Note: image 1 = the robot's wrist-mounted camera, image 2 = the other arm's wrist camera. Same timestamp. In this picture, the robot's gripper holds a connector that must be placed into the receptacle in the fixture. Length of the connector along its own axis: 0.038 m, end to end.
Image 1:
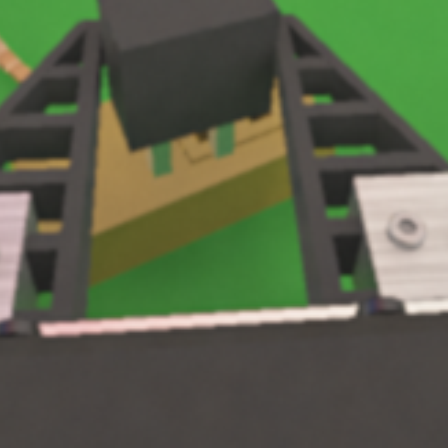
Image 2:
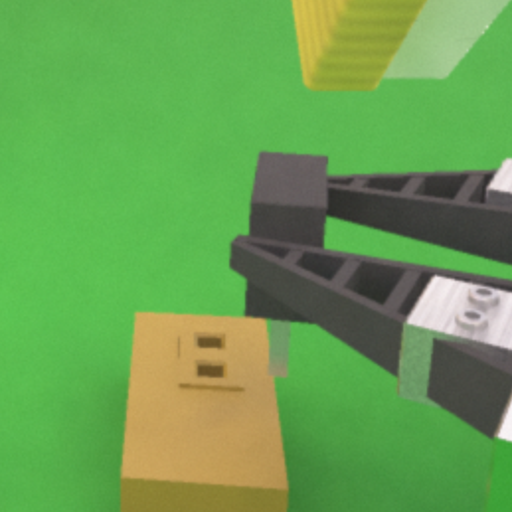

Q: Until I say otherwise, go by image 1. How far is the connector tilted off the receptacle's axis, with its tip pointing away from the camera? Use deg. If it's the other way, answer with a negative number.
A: 1

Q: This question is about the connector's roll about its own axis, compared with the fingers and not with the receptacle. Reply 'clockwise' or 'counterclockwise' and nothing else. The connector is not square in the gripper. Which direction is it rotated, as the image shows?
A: counterclockwise

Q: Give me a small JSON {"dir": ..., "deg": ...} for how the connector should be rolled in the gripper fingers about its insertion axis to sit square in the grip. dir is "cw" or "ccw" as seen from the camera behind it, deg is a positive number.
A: {"dir": "cw", "deg": 18}

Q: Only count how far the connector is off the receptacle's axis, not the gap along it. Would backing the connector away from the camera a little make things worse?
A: No

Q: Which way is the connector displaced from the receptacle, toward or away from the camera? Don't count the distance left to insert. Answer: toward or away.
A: toward

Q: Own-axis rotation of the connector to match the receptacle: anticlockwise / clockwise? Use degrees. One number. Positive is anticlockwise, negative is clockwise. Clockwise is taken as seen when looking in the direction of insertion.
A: 7

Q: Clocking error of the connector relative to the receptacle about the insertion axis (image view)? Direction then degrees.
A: CW 7 deg

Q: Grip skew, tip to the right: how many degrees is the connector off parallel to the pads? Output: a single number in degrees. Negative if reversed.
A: 0

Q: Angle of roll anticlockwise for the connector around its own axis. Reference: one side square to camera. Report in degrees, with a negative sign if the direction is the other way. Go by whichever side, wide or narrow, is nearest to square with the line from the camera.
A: 18
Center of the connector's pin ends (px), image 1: [191, 158]
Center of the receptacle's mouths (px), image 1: [231, 117]
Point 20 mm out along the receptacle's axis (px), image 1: [236, 49]
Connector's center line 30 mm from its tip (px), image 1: [188, 40]
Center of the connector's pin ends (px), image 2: [279, 355]
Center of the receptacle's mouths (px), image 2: [210, 354]
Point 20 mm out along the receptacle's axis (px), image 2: [213, 269]
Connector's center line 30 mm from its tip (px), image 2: [288, 216]
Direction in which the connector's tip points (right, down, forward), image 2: [0.03, 0.93, 0.35]
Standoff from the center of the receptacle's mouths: 9.7 mm
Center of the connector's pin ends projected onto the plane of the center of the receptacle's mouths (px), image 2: [276, 398]
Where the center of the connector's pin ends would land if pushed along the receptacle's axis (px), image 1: [190, 190]

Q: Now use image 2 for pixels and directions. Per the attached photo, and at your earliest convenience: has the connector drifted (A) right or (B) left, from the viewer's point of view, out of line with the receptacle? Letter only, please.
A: A

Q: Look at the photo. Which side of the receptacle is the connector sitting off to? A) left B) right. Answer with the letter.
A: B

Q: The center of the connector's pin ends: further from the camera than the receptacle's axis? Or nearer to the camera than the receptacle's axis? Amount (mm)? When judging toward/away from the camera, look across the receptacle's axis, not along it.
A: Nearer, 14.9 mm

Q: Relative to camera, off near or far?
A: Near
